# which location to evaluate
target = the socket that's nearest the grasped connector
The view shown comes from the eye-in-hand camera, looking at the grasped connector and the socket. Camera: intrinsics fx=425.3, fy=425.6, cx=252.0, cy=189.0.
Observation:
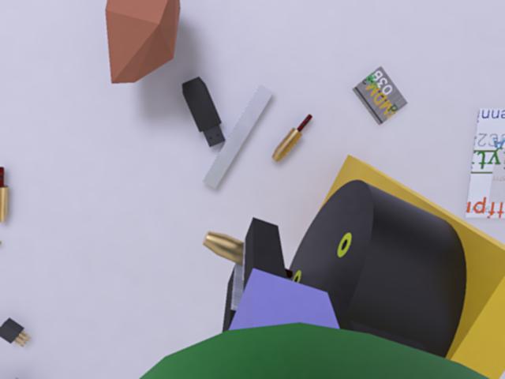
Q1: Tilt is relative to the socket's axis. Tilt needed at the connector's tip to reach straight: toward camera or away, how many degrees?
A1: Toward, 6°
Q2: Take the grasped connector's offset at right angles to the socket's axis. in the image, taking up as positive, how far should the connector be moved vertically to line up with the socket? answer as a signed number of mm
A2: -1 mm
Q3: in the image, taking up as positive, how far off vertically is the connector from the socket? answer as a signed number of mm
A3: +1 mm
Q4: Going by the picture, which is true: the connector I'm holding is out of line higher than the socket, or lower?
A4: higher
